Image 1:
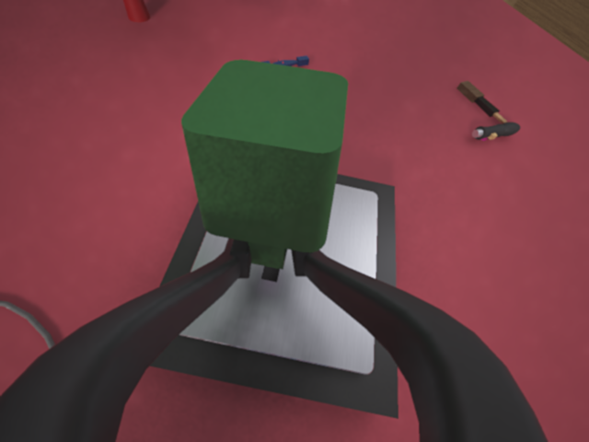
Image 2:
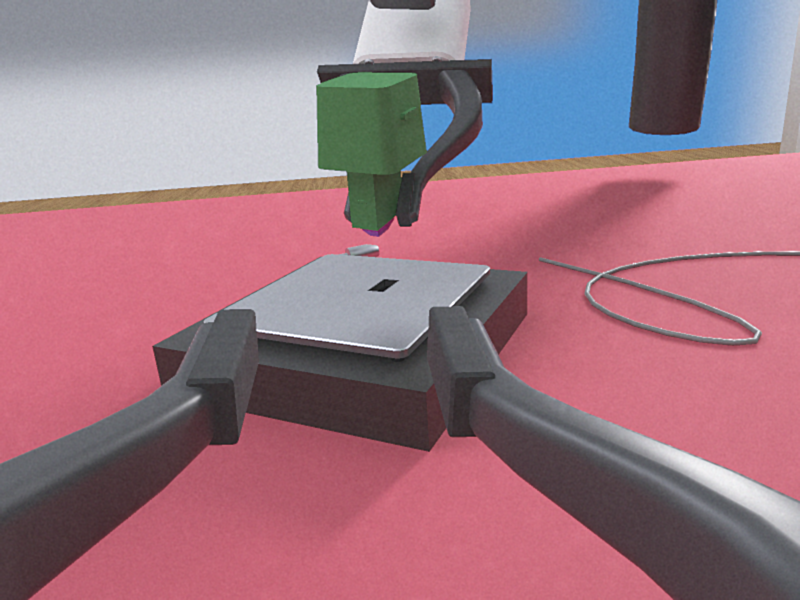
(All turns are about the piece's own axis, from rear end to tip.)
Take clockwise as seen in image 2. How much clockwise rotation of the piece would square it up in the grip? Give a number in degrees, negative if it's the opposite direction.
-14

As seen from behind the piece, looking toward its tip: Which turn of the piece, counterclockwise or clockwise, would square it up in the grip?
counterclockwise
